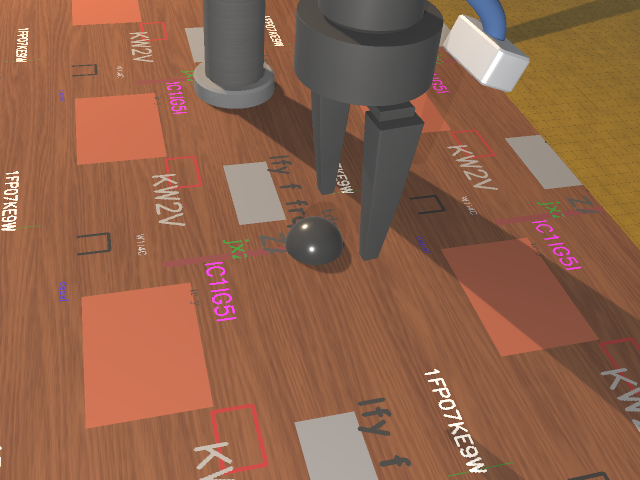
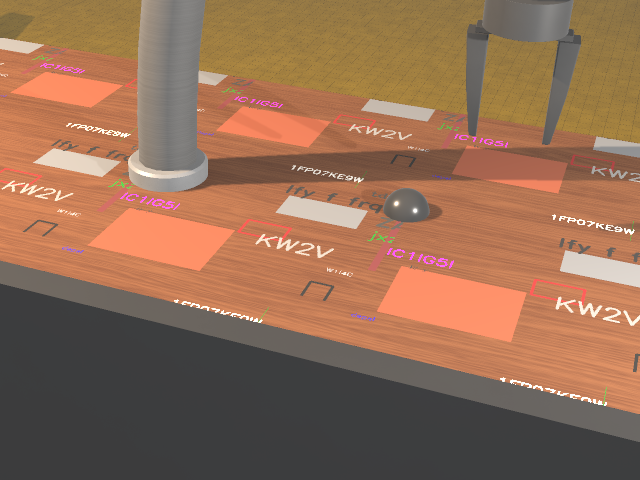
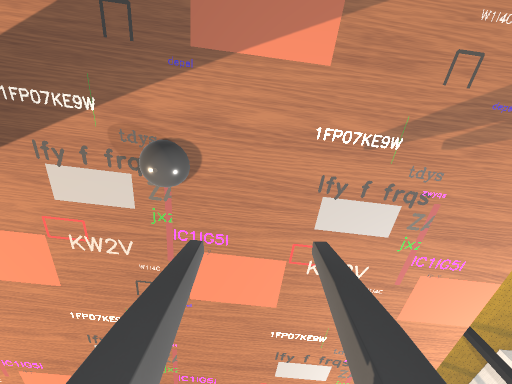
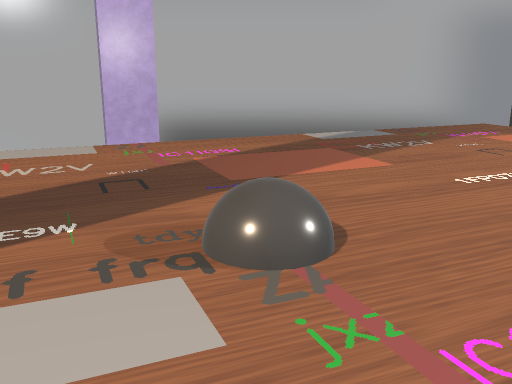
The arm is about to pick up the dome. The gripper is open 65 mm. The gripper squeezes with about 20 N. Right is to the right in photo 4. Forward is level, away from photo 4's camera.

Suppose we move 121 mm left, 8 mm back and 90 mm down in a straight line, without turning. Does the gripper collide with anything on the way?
No.
